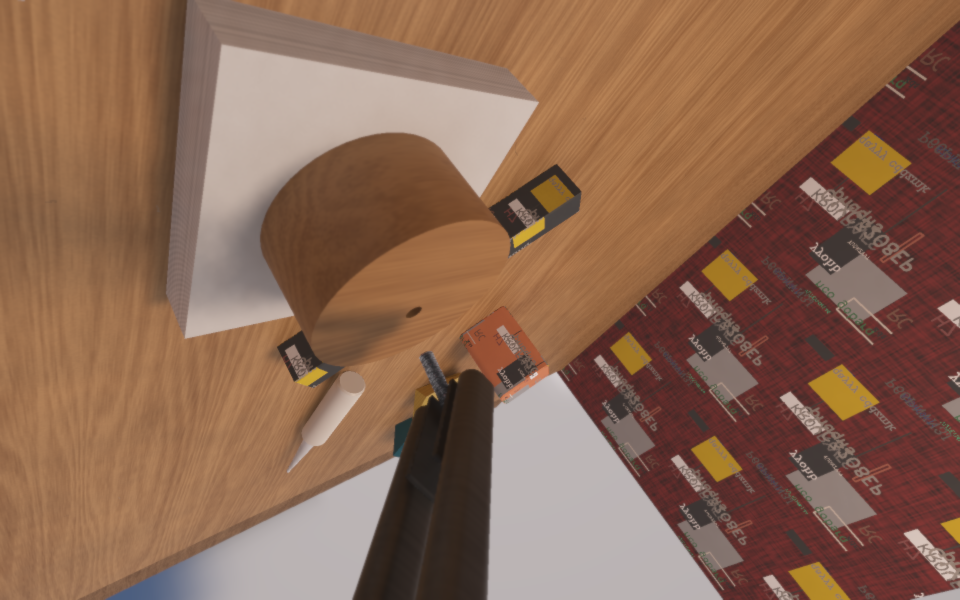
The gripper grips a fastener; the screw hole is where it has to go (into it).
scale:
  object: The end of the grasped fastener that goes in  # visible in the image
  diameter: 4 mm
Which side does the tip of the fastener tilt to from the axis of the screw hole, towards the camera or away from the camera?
Away

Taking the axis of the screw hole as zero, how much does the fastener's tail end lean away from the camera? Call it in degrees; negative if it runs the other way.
-11.6

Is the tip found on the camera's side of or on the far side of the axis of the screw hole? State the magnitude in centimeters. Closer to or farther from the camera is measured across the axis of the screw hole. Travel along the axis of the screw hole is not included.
0.2 cm to the far side

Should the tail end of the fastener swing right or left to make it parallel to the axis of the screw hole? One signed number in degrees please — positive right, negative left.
5.9

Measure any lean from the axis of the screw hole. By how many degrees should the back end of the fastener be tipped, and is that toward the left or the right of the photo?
5.9°, toward the right.

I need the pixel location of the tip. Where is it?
(425, 355)

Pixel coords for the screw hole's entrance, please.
(413, 312)

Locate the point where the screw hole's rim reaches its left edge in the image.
(406, 317)

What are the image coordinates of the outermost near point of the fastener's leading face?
(423, 351)

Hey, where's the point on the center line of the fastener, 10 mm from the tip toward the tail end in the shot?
(440, 386)

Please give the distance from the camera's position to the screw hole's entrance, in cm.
12.8 cm

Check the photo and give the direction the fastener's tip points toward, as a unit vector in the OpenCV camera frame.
[-0.43, -0.73, 0.53]

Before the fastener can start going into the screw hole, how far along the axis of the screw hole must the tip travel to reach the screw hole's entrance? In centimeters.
1.1 cm

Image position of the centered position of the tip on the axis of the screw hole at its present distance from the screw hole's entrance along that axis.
(435, 346)

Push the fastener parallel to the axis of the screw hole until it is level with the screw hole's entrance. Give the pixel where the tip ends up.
(404, 321)

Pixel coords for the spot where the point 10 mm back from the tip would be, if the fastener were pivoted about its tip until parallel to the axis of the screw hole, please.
(445, 386)
